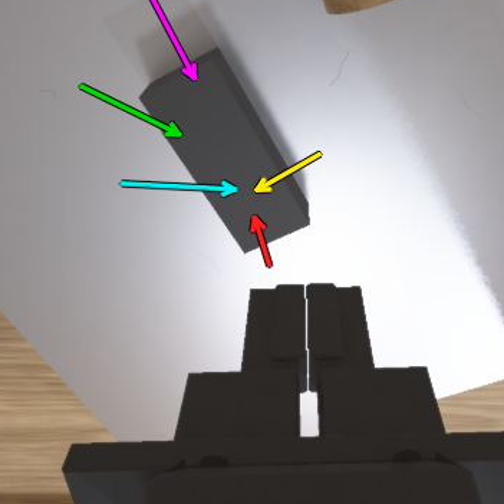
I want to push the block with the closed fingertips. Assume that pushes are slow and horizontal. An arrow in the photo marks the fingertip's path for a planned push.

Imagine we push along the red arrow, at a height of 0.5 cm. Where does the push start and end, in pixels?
From (269, 265) to (254, 217)

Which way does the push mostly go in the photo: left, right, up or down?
up

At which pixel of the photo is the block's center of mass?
(231, 155)

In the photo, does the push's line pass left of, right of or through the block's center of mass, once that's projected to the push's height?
Through it

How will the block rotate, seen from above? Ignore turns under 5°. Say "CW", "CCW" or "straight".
straight
